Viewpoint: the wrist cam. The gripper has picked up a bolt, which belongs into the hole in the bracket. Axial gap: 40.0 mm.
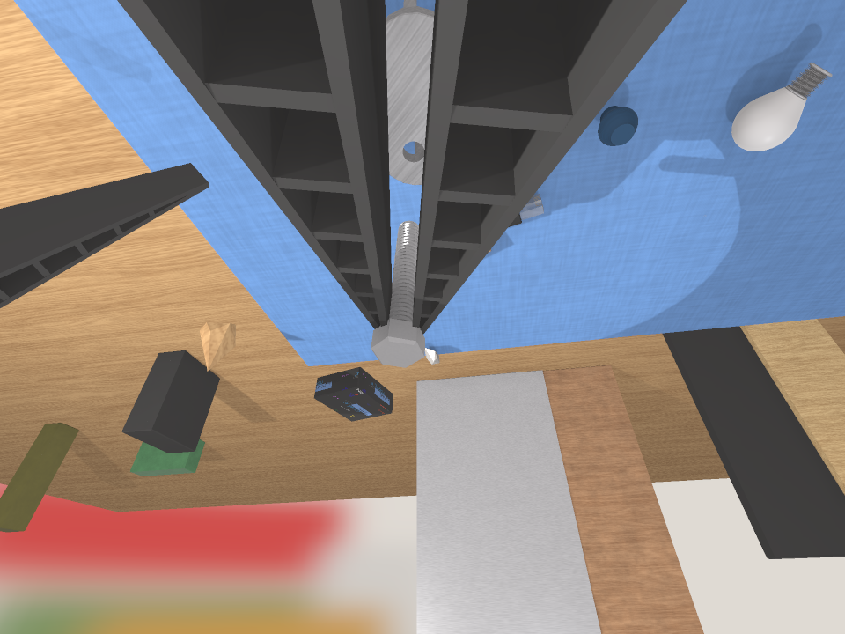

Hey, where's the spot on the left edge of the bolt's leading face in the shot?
[398, 228]
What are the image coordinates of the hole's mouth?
[413, 152]
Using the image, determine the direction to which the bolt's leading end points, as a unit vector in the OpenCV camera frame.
[0.02, -0.76, 0.65]
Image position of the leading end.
[409, 229]
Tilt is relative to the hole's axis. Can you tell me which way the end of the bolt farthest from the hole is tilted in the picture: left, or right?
Left
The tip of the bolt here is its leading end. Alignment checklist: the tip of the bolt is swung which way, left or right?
right
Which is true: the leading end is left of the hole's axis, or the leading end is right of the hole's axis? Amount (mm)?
1 mm left
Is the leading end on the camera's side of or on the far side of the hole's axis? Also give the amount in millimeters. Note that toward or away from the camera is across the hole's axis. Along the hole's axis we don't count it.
13 mm to the far side
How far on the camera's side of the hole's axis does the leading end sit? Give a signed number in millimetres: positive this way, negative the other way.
-13
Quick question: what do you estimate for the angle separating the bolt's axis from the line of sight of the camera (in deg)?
37
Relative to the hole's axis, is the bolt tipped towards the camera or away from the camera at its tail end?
towards
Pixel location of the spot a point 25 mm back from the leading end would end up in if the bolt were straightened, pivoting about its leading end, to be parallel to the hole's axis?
[408, 270]
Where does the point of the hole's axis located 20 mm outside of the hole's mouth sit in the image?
[413, 176]
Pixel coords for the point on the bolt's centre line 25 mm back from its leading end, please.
[405, 267]
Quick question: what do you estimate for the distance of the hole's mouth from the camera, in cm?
19.9 cm
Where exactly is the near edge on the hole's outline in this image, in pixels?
[413, 141]
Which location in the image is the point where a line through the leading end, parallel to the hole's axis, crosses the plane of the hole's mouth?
[410, 176]
